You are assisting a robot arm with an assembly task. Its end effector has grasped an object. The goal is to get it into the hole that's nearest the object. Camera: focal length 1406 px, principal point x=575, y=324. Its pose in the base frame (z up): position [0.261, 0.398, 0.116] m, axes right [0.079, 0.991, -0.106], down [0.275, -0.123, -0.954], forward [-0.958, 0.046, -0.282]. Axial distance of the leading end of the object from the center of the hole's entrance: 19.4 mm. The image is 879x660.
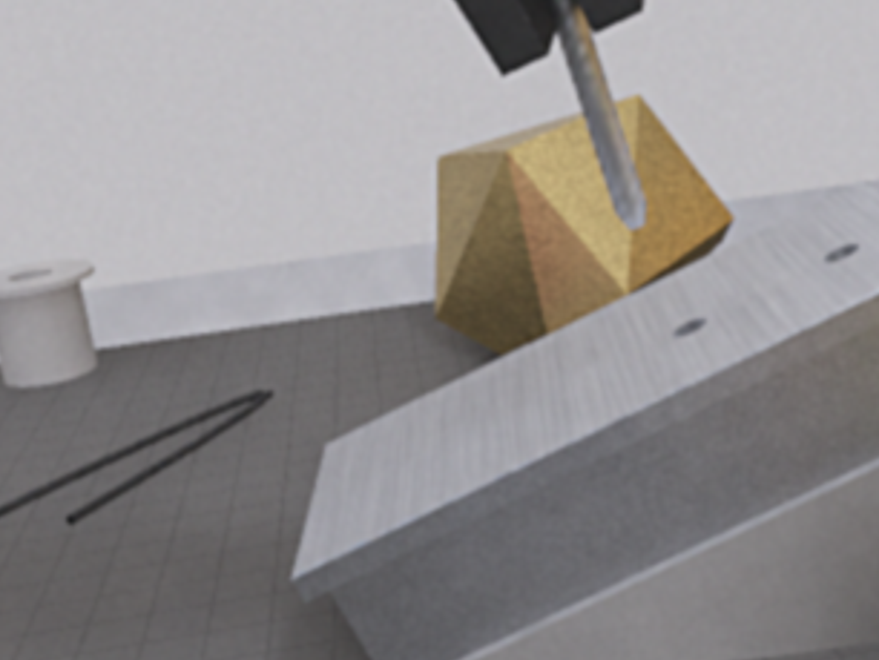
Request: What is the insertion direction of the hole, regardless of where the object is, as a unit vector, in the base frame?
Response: [0.00, 0.34, -0.94]
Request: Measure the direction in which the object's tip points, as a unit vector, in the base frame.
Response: [-0.06, 0.21, -0.97]
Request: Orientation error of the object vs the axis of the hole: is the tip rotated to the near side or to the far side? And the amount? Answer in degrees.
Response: 4 degrees to the far side
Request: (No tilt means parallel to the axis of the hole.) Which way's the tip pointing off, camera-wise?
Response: Away from the camera.
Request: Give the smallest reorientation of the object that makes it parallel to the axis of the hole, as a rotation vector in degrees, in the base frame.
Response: [8, -3, -1]
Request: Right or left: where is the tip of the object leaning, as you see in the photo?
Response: left
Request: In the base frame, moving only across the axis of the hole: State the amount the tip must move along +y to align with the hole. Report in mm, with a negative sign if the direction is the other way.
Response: 0.5
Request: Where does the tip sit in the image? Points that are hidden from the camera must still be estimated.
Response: x=636, y=225
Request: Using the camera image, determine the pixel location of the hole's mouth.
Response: x=689, y=327
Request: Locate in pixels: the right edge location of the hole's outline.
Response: x=706, y=319
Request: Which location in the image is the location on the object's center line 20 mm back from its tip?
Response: x=598, y=108
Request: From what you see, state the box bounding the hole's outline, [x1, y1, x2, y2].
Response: [672, 317, 706, 337]
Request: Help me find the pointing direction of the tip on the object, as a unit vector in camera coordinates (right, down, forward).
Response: [0.31, 0.89, 0.35]
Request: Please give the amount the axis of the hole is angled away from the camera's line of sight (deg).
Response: 72
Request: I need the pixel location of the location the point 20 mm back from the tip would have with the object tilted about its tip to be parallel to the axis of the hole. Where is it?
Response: x=581, y=113
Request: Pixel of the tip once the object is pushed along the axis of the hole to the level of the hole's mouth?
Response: x=686, y=328
